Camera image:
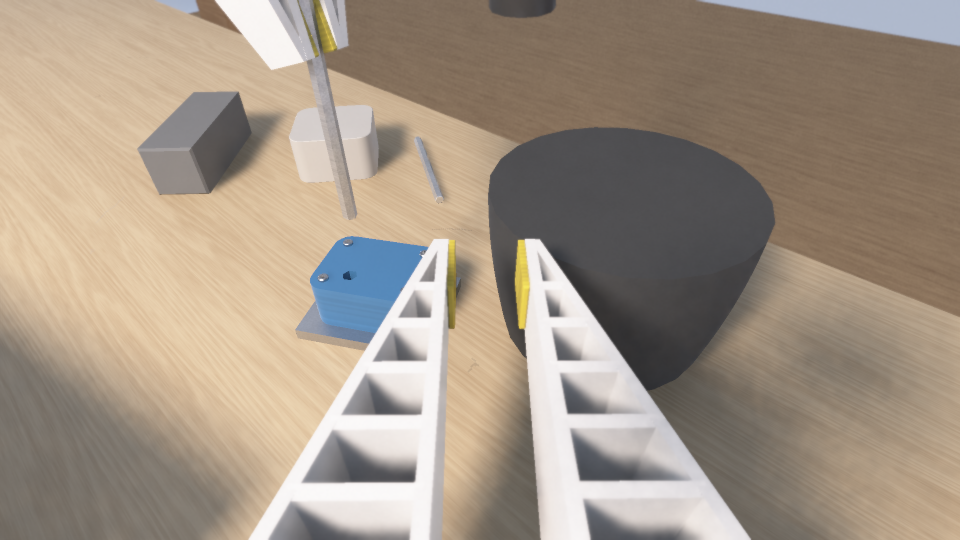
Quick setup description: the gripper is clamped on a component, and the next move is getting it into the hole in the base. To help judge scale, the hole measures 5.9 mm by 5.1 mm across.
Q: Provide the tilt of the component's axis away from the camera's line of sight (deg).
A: 56
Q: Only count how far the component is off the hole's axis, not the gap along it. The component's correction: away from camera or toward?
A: Away from the camera.
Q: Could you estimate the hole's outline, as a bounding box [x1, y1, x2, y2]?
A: [342, 270, 356, 280]
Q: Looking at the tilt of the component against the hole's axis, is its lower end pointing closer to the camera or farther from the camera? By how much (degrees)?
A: 1° farther
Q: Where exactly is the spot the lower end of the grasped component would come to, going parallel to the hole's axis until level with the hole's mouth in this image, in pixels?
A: (363, 277)
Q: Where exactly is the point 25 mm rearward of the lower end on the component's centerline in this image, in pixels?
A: (336, 151)
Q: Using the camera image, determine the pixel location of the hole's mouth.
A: (349, 275)
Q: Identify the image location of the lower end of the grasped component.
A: (350, 216)
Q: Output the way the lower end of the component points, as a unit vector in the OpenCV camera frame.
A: [0.02, 0.75, 0.66]
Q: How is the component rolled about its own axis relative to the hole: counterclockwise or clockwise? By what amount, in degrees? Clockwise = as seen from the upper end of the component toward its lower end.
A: Hard to tell from this view: somewhere between 38° clockwise and 9° clockwise. A closer look or another angle would help.
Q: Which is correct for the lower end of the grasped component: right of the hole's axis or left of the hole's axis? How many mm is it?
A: 4.7 mm right
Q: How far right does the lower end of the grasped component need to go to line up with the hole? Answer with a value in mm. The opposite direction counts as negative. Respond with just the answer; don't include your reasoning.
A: -4.7
